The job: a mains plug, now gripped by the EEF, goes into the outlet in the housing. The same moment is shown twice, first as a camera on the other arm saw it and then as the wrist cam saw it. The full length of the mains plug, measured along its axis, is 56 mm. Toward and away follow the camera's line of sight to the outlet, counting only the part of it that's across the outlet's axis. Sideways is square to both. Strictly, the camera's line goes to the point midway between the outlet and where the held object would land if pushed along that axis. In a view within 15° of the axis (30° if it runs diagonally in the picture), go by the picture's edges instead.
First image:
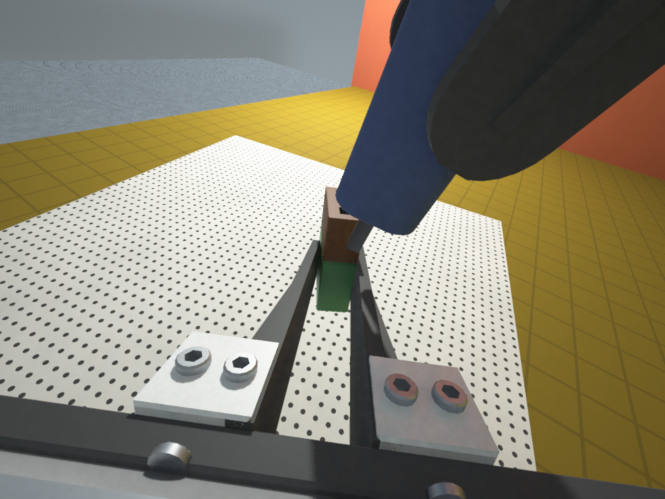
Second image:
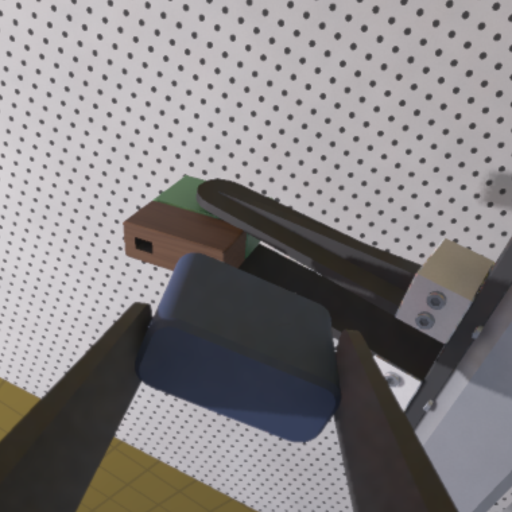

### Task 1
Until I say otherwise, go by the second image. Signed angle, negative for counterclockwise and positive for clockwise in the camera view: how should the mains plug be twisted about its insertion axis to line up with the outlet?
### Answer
-17°
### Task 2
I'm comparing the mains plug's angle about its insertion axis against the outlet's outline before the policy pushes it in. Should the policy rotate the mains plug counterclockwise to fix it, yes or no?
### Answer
Yes.
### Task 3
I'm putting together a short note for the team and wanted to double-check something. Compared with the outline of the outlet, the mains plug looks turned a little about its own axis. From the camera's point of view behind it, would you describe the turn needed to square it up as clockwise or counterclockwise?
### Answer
Counterclockwise
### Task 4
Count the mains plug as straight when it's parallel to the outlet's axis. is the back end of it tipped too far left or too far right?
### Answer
right
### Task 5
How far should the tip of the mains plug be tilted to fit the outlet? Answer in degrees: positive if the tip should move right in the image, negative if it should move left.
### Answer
+11°
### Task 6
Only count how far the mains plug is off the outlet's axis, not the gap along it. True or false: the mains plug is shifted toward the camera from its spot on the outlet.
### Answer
True
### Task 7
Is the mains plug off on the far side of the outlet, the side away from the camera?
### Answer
No
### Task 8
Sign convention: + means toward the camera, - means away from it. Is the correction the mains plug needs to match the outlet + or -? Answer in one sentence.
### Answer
The correction is -.
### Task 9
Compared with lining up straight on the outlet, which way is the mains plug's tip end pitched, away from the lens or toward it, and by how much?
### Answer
Away from the lens, 19°
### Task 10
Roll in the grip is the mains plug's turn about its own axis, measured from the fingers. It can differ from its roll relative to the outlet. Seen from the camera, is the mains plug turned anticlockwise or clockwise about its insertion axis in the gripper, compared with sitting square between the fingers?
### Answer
Clockwise
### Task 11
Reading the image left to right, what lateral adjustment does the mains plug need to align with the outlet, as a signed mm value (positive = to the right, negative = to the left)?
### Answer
-24.4 mm
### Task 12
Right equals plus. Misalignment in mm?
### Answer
24.4 mm
